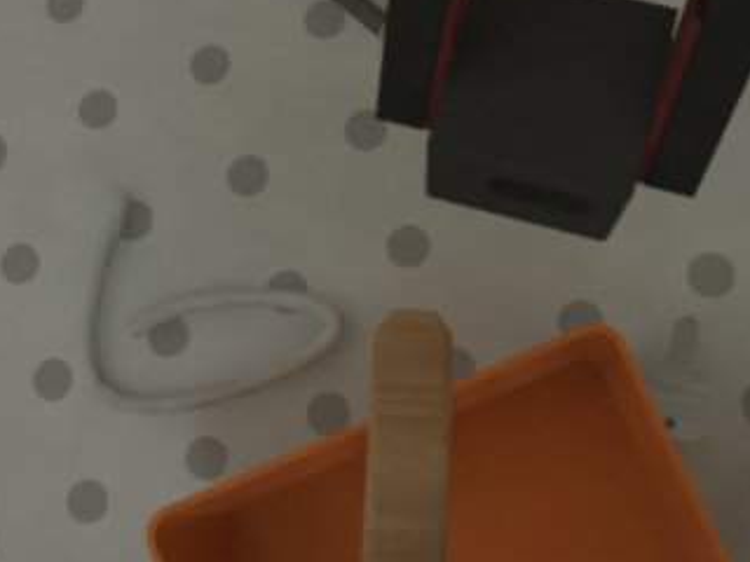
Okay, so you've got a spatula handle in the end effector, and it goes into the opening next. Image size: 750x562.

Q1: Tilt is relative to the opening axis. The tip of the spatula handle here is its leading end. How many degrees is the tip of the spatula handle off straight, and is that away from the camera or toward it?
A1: 5°, away from the camera
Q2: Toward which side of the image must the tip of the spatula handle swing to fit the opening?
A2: Right
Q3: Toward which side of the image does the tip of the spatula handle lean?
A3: Left
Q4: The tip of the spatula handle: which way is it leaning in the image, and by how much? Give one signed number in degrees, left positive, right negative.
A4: 13°
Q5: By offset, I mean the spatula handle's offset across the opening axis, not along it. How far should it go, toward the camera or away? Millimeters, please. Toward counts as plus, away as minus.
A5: -2.3 mm
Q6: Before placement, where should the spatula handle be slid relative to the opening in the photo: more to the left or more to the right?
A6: It should be slid more to the right.
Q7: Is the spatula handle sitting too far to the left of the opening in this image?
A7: Yes
